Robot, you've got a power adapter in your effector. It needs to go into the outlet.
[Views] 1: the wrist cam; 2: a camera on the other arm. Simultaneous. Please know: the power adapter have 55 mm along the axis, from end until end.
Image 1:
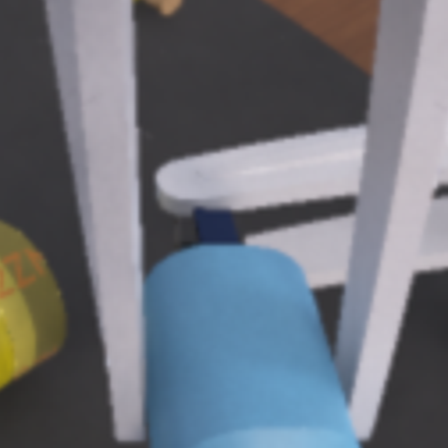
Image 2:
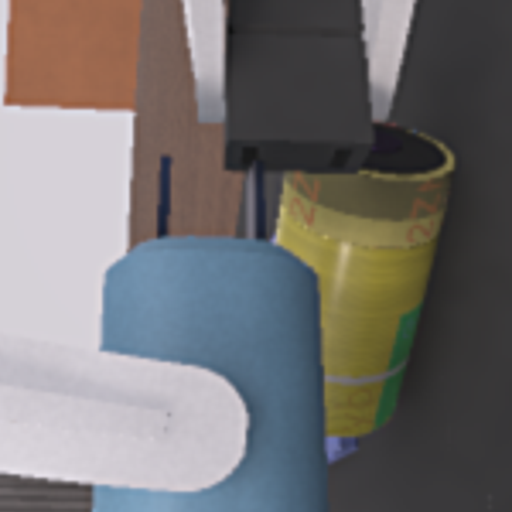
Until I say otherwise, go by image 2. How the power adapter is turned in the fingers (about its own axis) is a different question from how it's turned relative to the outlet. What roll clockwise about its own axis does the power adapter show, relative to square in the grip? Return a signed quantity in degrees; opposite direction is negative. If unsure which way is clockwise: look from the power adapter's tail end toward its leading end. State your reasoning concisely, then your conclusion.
Across its leading end, its midline runs from (159, 164) to (260, 169)
Square in the fingers, that would run from (160, 167) to (261, 166)
So it's rolled about 8° clockwise
So: 8
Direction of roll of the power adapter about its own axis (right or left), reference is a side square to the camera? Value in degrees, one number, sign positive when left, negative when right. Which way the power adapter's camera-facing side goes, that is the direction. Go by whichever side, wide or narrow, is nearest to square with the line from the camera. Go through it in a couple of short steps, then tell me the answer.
Across its leading end, its midline runs from (159, 164) to (260, 169)
Square to the camera, that would run from (160, 166) to (261, 167)
So it's rolled about 5° right
So: -5
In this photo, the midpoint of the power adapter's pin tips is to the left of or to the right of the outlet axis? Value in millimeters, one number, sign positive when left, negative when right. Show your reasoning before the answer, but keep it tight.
Leading end at (210, 167), outlet at (295, 157)
Gap along the axis ≈ 1.1 mm
Pushed straight in, it lands at (210, 159)
Its miss has a component of 85.1 px left
Scale that way ≈ 7.15 px/mm
Offset = 85.1 / 7.15 = 11.9 mm
So: 11.9
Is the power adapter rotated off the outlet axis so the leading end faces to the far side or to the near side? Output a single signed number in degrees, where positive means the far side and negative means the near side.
7
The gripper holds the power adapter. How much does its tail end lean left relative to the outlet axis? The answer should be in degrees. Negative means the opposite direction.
-1
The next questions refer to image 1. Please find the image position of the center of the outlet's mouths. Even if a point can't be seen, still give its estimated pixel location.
(208, 283)
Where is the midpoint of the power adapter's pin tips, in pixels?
(205, 237)
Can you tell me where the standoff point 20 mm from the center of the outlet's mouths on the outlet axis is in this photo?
(211, 362)
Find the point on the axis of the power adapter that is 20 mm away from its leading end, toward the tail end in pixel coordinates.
(223, 318)
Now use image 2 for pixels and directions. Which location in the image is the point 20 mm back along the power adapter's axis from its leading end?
(209, 303)
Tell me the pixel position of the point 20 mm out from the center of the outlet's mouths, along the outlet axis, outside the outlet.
(298, 298)
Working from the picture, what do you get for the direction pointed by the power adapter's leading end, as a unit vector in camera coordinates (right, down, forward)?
[-0.01, -0.88, 0.48]
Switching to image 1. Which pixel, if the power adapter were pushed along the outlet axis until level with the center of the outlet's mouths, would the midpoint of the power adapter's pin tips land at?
(205, 233)
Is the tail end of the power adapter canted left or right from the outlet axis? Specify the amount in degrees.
right, 7°
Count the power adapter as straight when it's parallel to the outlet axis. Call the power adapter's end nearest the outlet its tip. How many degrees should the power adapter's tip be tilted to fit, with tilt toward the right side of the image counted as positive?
7°
